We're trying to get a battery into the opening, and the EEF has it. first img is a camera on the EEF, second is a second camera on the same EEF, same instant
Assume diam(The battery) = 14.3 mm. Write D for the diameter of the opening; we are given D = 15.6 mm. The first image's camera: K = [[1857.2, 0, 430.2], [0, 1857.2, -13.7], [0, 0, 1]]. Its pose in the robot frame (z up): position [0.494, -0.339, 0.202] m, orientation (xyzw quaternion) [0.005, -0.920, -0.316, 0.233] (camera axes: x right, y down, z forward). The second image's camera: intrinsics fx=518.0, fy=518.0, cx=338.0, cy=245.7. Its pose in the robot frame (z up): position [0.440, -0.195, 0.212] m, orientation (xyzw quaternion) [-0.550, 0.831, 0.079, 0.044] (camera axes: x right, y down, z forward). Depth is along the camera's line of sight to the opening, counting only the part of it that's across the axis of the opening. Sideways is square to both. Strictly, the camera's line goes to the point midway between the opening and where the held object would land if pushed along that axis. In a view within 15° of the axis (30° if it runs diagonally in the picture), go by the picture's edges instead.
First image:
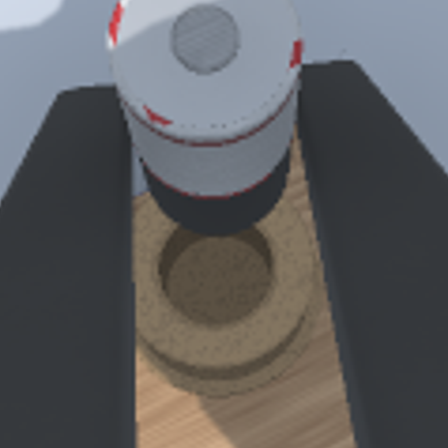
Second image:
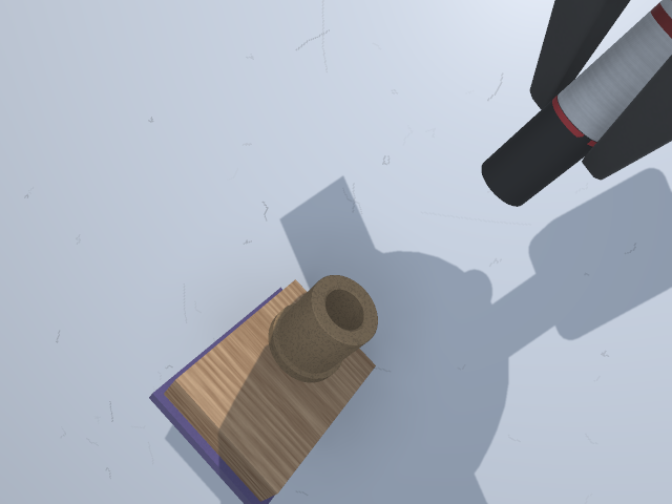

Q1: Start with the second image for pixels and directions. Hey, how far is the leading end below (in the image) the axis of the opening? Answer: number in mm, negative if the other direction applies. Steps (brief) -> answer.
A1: Leading end at [501, 184], opening at [346, 308]
Gap along the axis ≈ 72.4 mm
Pushed straight in, it lands at [349, 311]
Its miss has a component of 4.9 px toward the bottom of the picture
Scale that way ≈ 2.91 px/mm
Offset = 4.9 / 2.91 = 1.7 mm
Final answer: 1.7

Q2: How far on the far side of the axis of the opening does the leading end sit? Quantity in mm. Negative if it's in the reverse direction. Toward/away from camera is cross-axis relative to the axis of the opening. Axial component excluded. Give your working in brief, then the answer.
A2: Leading end at [501, 184], opening at [346, 308]
Gap along the axis ≈ 72.4 mm
Pushed straight in, it lands at [349, 311]
Its miss has a component of 0.6 px to the far side
Scale that way ≈ 2.11 px/mm
Offset = 0.6 / 2.11 = 0.3 mm
Final answer: 0.3
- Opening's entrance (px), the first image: [216, 266]
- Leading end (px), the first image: [217, 164]
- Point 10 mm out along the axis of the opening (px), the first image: [214, 257]
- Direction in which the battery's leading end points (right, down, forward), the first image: [-0.09, 0.27, 0.96]
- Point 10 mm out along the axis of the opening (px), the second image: [362, 294]
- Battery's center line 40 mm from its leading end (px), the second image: [648, 61]
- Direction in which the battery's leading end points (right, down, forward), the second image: [-0.51, 0.53, 0.68]
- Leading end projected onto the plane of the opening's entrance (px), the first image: [227, 260]

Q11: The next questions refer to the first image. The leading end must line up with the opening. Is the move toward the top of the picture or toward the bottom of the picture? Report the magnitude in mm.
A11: Down, 0.9 mm

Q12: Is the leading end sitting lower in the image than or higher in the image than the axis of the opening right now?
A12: Higher
